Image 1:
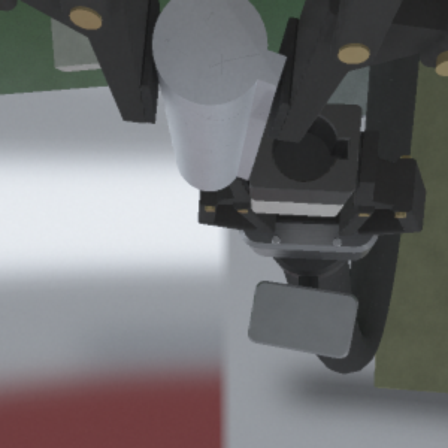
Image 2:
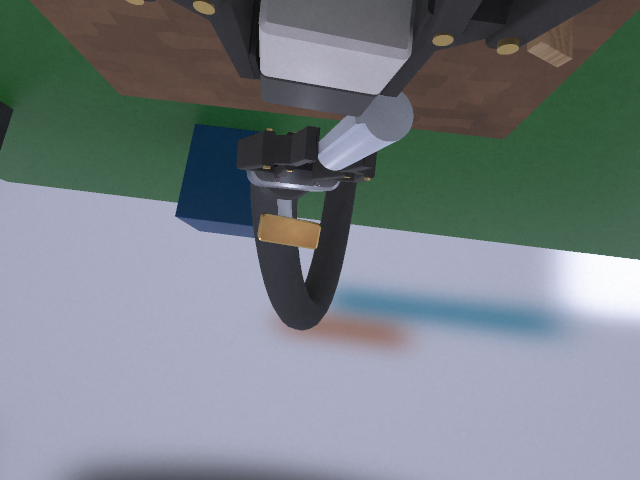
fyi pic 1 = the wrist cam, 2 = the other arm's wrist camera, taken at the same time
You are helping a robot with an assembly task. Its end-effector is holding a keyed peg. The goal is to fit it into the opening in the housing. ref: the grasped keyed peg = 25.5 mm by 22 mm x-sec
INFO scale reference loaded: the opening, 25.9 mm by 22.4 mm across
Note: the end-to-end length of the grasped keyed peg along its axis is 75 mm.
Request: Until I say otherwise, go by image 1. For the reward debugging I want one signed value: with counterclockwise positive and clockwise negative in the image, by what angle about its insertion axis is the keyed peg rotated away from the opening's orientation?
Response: -15°
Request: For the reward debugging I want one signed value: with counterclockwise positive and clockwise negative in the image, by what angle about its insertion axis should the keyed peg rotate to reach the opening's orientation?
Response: 15°
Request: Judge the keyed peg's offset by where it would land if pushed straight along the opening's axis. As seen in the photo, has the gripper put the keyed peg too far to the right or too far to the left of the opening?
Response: It has put it too far to the left.
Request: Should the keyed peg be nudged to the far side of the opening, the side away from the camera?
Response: Yes
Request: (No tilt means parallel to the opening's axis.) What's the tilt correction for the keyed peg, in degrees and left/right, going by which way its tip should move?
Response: 6° right
